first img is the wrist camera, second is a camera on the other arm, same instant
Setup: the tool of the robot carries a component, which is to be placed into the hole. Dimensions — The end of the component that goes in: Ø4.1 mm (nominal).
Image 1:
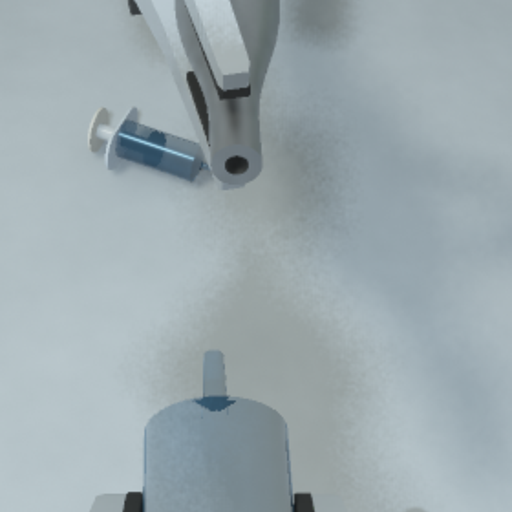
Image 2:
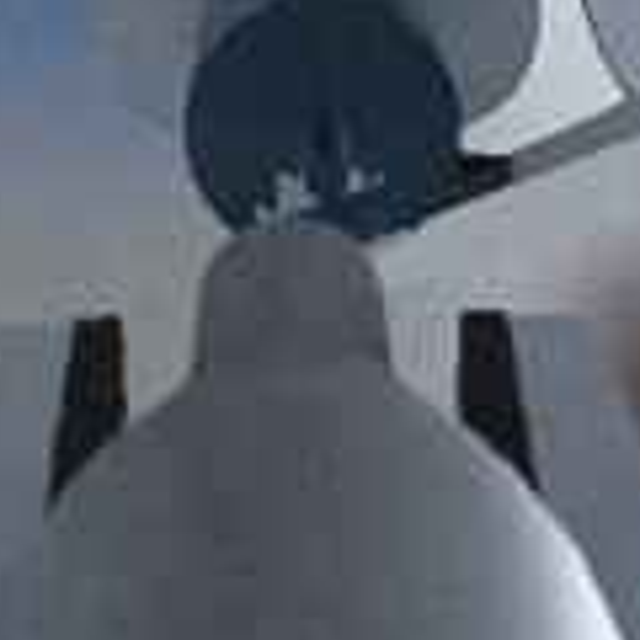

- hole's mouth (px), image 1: (236, 165)
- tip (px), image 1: (213, 355)
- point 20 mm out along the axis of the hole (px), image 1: (241, 243)
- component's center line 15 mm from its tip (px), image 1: (216, 436)
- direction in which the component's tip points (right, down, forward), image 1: [-0.05, -0.85, 0.52]
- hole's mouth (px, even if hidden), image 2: (291, 306)
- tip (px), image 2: (326, 180)
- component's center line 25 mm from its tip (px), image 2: (321, 101)
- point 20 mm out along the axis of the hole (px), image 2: (290, 205)
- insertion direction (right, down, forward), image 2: [0.06, 0.23, -0.97]
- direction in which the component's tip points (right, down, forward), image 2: [0.06, 0.23, -0.97]
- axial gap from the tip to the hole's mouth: 46.5 mm
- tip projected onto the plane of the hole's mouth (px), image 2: (341, 405)
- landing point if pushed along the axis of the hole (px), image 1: (207, 154)
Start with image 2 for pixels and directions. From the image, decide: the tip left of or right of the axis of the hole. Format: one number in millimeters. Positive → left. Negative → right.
-2.5
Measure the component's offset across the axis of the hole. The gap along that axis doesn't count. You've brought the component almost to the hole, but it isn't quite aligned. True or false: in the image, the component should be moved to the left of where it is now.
True
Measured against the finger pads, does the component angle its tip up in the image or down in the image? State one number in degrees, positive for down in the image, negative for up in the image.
2
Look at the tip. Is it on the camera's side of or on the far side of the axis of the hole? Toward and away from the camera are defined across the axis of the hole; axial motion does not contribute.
far side
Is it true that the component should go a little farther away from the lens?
No
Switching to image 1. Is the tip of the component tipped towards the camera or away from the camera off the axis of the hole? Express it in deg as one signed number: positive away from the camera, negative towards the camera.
0
